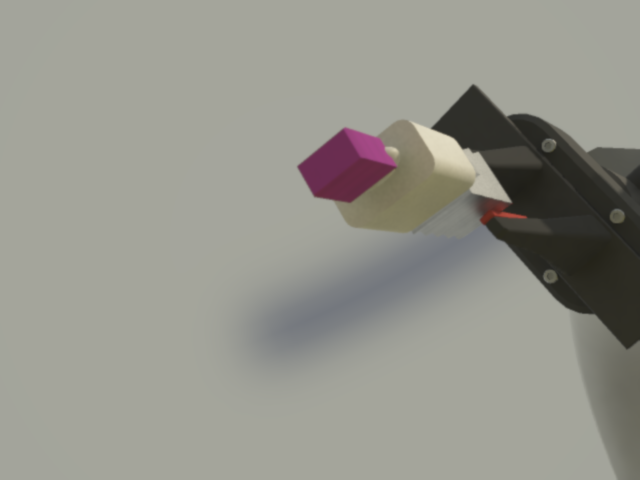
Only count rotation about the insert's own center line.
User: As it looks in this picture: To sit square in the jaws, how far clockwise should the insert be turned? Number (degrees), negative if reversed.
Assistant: -9
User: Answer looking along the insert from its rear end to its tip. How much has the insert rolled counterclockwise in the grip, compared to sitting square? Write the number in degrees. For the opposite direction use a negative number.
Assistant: 9
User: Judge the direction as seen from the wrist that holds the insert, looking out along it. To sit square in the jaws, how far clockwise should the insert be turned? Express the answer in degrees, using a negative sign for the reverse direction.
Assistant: 9
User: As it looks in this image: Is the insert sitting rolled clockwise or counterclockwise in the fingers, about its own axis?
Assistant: clockwise
